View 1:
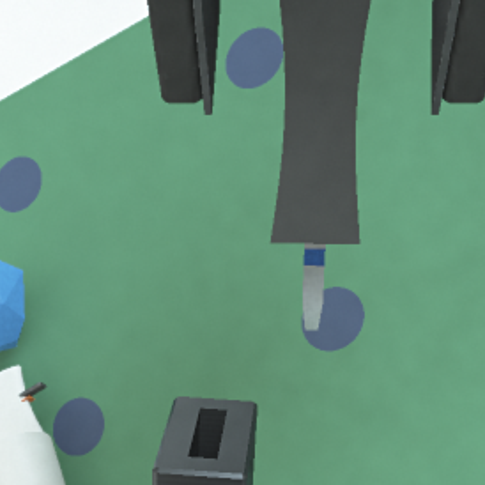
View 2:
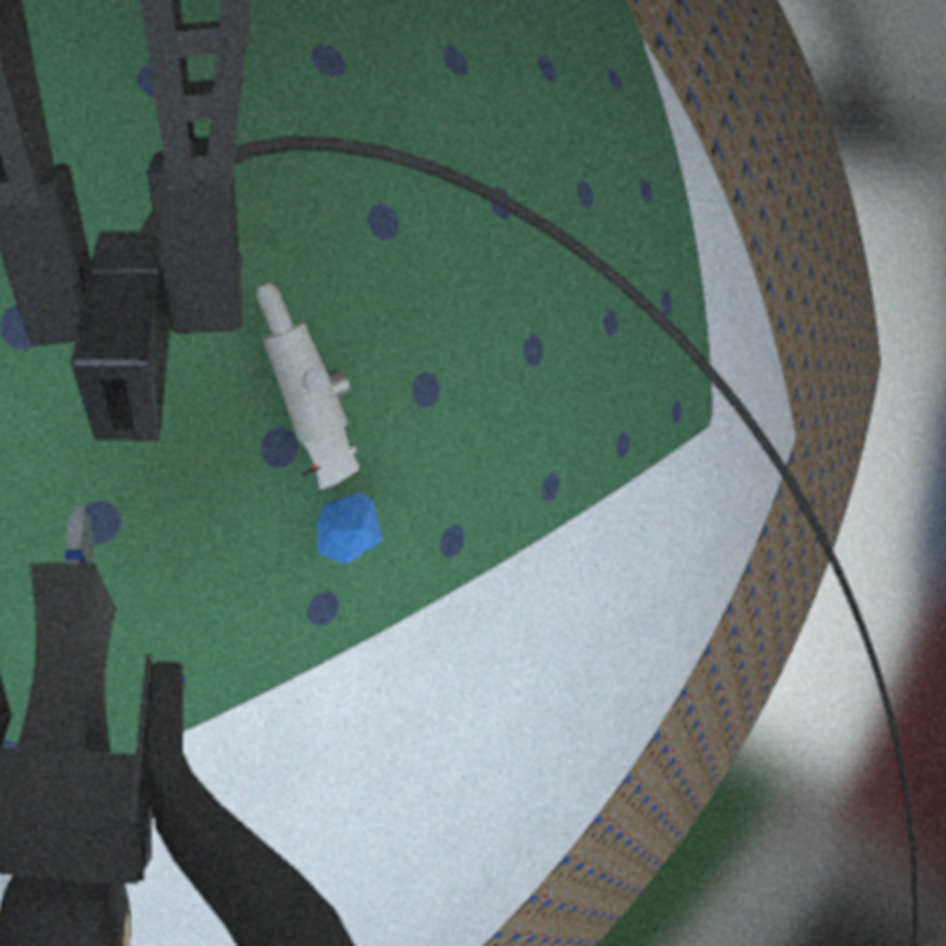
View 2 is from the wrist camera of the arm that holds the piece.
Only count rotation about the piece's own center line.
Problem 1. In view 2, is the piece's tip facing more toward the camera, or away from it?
Away
